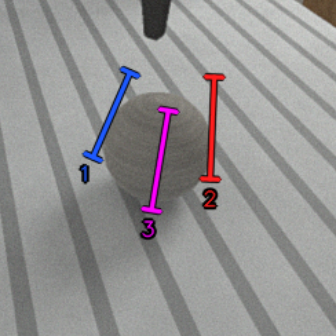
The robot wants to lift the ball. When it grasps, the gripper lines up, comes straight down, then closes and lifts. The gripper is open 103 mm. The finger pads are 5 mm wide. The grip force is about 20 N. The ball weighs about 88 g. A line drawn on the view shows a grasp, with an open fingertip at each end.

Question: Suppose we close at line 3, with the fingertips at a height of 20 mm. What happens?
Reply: It's held firmly, and lifts cleanly.
